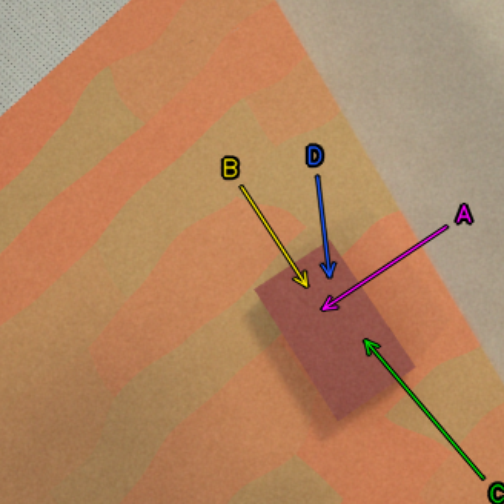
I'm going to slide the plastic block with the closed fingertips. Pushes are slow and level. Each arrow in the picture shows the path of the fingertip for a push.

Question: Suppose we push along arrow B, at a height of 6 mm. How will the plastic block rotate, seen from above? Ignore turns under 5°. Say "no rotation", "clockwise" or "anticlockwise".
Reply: no rotation
